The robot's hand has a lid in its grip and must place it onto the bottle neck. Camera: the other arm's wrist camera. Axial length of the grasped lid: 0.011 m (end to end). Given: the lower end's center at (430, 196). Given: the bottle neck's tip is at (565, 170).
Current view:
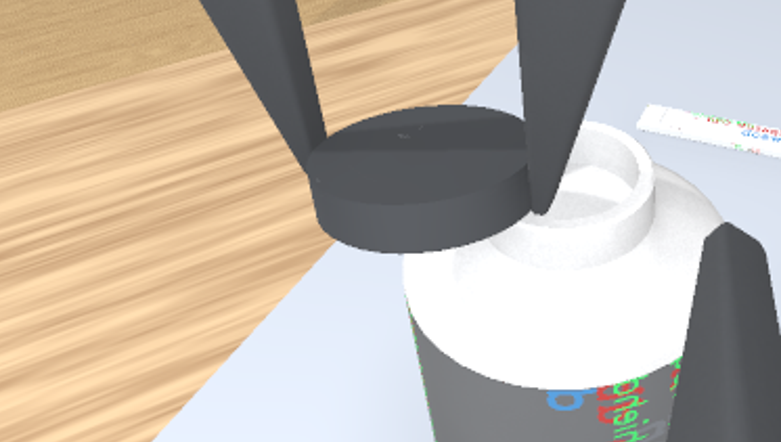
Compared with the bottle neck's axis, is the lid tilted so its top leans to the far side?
Yes
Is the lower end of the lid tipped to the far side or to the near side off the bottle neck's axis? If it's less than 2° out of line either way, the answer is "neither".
Near side
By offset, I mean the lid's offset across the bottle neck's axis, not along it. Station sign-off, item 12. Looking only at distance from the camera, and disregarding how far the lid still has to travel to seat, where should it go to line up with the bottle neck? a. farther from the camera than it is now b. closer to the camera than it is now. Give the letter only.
a
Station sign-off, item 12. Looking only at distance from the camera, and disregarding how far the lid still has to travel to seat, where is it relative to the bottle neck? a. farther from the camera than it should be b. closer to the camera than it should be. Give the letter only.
b
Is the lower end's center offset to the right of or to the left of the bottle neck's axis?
Left
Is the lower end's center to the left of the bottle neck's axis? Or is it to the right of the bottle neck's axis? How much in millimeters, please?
Left, 31.7 mm
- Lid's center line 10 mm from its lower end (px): (424, 155)
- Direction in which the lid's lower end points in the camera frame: [0.05, 0.87, 0.49]
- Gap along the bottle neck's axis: 8.6 mm
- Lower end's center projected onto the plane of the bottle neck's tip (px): (435, 225)
